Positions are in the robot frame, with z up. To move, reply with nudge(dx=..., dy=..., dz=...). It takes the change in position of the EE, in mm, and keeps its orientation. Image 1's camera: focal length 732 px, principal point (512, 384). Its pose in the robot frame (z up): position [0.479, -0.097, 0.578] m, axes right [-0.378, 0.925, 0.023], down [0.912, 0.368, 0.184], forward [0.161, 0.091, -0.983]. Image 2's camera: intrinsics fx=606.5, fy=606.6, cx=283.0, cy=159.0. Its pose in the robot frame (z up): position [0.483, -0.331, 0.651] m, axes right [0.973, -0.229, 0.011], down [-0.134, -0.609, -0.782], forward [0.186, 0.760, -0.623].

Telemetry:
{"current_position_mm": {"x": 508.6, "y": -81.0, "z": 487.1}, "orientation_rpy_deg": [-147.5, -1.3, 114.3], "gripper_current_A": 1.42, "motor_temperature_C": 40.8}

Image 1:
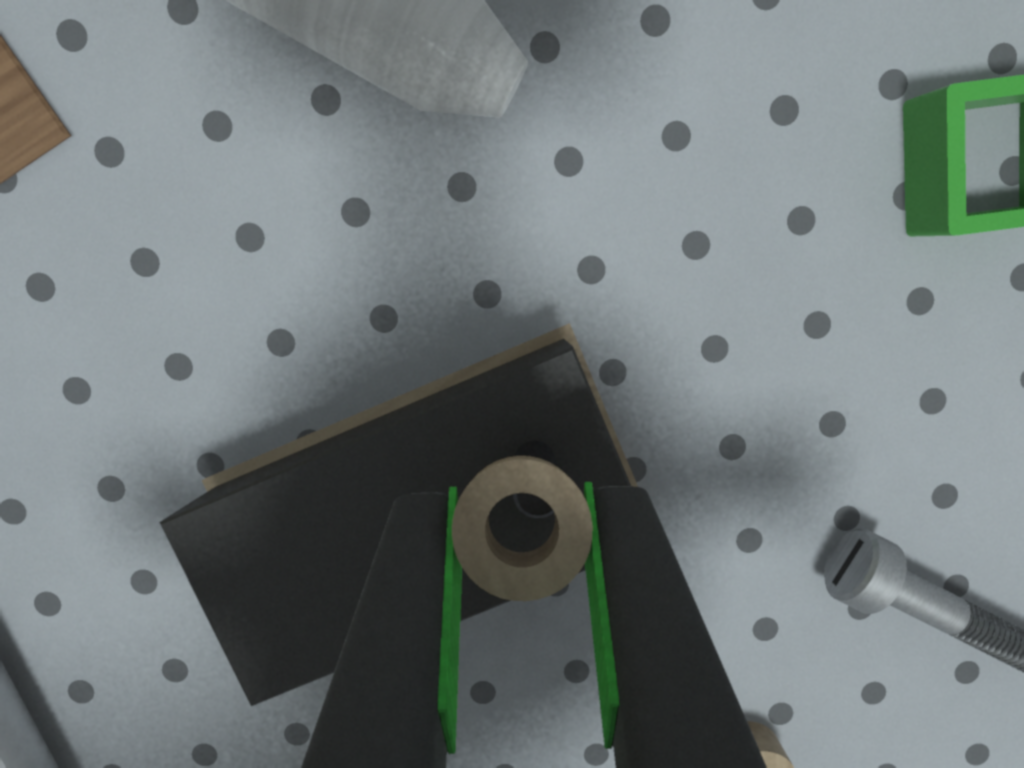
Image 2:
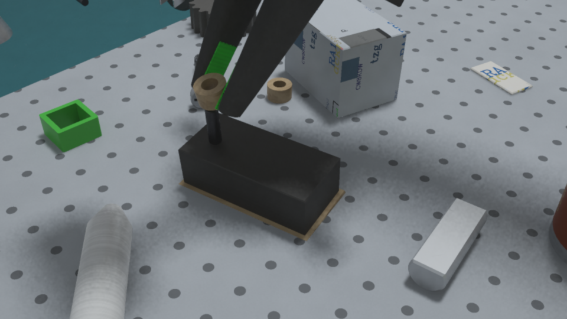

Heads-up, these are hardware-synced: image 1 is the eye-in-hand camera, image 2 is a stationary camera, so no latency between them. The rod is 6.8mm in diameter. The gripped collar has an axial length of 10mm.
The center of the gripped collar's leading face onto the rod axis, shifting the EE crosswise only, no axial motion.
nudge(dx=-2.2, dy=1.6, dz=0.0)
